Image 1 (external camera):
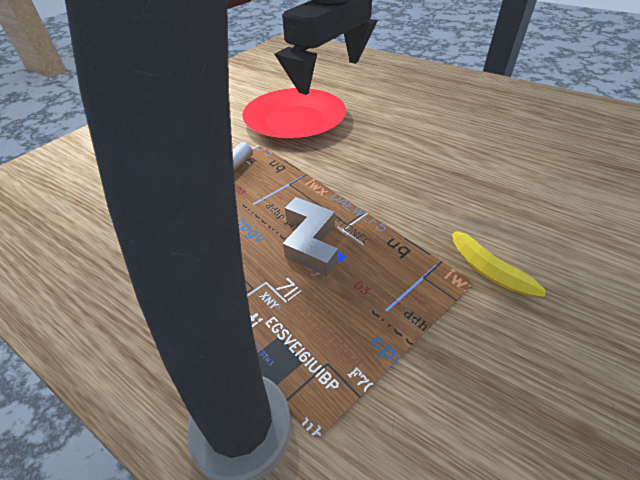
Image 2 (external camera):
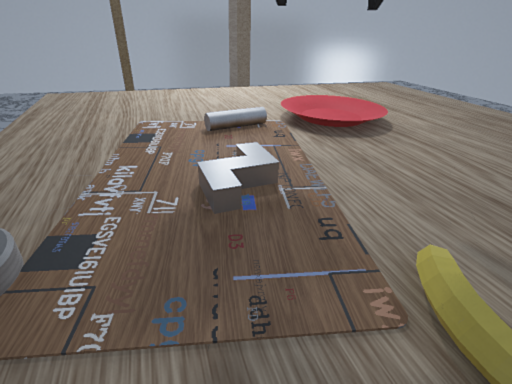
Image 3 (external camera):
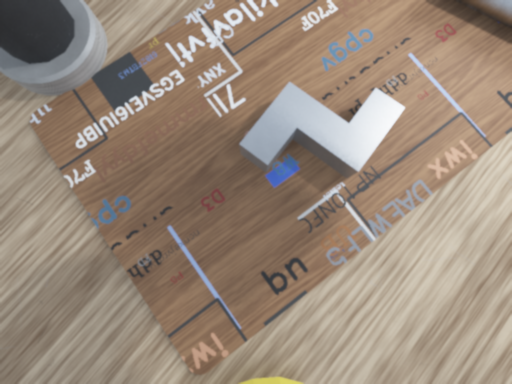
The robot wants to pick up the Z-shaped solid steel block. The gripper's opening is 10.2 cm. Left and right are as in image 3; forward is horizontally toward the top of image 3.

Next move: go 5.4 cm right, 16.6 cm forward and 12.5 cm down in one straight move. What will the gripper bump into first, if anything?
Nothing
